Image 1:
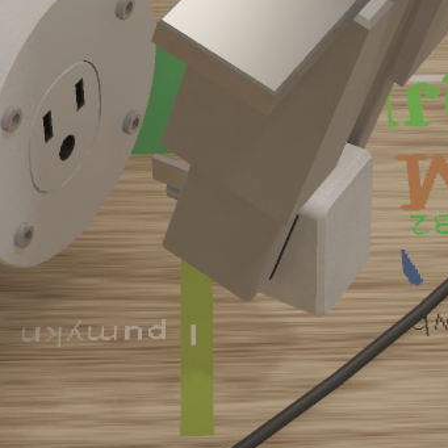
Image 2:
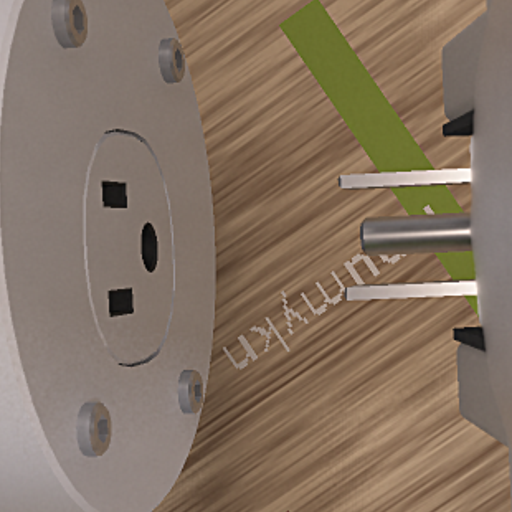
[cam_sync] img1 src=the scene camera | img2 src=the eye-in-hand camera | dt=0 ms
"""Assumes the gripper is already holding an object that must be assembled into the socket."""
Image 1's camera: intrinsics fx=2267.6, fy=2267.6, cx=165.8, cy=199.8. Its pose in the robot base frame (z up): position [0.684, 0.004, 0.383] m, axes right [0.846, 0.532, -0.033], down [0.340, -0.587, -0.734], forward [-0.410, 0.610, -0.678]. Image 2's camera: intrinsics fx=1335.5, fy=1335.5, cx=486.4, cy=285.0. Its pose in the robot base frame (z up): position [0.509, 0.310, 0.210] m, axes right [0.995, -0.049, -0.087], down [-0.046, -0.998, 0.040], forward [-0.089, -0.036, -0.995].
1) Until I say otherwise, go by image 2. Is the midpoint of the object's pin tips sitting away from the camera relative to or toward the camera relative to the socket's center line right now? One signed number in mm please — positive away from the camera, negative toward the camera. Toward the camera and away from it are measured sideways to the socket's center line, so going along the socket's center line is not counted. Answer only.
-0.9
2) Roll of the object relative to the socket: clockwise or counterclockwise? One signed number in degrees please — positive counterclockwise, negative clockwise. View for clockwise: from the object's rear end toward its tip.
0.3
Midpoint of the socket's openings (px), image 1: x=65, y=127
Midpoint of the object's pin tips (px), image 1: x=169, y=166
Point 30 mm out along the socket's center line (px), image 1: x=179, y=172
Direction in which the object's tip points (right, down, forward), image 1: [-0.85, -0.34, 0.41]
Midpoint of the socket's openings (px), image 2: x=133, y=248
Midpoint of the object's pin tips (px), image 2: x=354, y=237
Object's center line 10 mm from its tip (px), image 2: x=437, y=233
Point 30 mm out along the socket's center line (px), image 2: x=376, y=235
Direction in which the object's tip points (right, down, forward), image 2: [-0.99, 0.05, 0.09]
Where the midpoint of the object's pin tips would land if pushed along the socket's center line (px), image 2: x=130, y=248
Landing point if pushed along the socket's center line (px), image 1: x=65, y=124
